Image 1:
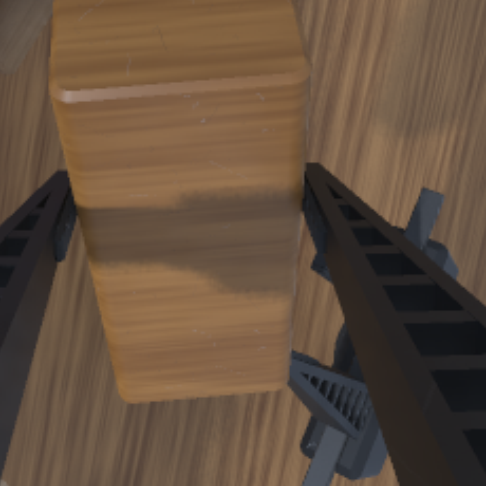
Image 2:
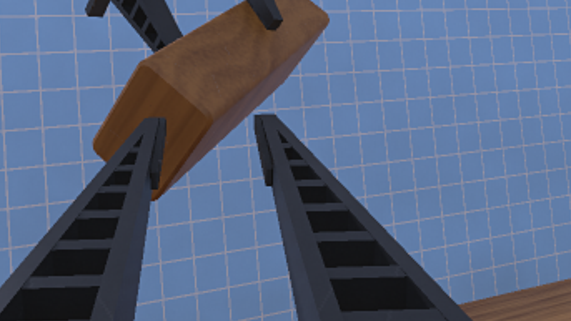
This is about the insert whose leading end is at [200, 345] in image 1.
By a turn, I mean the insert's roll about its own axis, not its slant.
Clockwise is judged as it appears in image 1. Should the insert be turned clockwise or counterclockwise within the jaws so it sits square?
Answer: clockwise

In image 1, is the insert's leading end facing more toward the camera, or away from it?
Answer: away
